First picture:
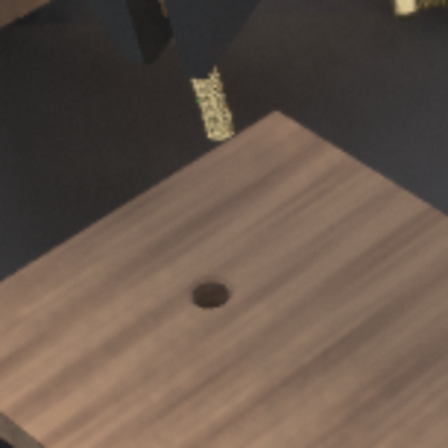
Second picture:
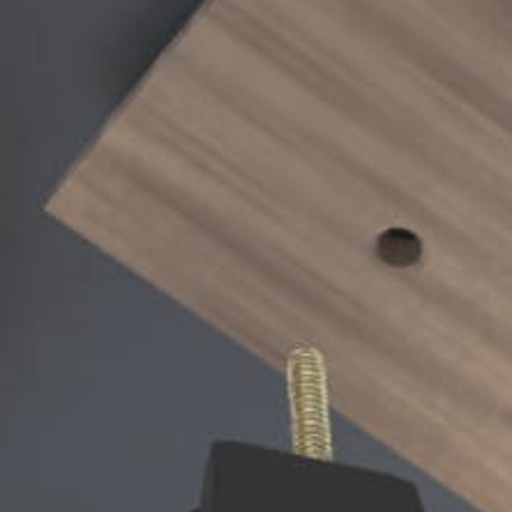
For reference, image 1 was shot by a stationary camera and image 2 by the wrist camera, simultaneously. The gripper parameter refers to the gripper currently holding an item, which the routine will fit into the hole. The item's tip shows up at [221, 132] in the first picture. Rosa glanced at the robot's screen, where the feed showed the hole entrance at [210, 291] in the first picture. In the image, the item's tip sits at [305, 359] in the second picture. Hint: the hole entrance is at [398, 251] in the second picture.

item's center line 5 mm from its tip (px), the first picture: [212, 102]
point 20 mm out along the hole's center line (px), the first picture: [193, 161]
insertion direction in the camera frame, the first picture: [-0.04, 0.70, 0.71]
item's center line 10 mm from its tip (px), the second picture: [311, 448]
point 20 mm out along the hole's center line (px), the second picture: [378, 389]
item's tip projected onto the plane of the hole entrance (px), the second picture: [332, 230]
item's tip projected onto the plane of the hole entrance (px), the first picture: [235, 256]
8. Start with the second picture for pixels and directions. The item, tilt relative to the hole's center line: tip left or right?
left
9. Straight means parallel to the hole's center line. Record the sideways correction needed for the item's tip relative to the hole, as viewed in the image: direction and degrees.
Right, 11°
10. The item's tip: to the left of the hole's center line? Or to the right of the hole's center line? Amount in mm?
6.5 mm left
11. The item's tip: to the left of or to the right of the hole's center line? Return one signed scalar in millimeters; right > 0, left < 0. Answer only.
-6.5
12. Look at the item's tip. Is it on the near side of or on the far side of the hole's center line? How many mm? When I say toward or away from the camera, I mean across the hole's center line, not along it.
0.9 mm to the near side
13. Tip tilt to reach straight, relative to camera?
2° away from the camera.
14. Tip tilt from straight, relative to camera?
2° toward the camera.
